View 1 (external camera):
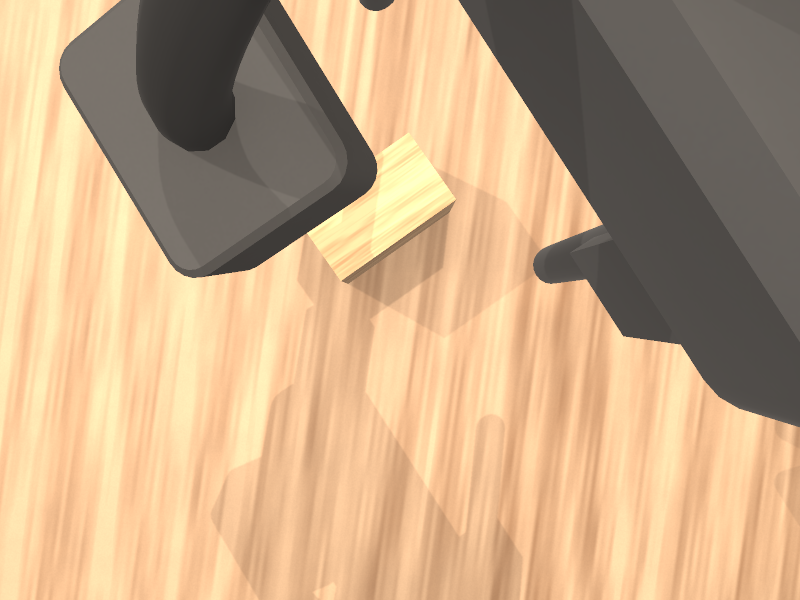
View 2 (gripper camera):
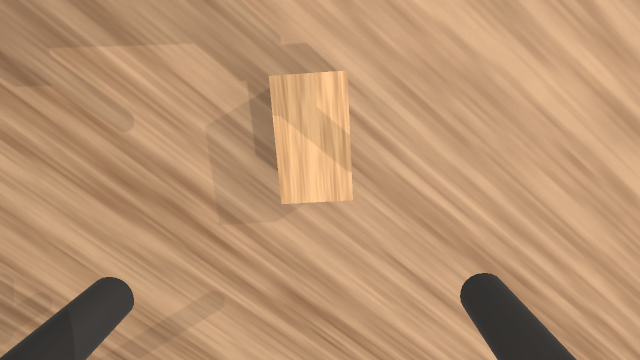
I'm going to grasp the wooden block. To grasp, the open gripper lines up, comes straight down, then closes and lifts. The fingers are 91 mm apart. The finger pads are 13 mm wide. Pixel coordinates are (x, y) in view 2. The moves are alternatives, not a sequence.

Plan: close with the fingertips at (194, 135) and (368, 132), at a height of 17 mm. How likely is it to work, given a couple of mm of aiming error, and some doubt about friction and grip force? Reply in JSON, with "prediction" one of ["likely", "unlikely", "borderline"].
{"prediction": "likely"}

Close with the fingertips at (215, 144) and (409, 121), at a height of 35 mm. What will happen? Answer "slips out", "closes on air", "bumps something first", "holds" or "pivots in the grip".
holds

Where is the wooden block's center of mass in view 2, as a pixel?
(314, 135)

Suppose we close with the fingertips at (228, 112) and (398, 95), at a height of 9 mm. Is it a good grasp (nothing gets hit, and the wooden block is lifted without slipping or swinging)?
Yes

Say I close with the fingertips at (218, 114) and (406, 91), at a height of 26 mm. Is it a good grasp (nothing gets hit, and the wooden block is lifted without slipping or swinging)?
Yes.

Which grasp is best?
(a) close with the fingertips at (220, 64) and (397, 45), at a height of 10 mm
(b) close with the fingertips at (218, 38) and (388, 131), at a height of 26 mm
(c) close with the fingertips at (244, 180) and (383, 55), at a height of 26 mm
(c)

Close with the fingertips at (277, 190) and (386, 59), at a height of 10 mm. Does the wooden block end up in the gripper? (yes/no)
yes
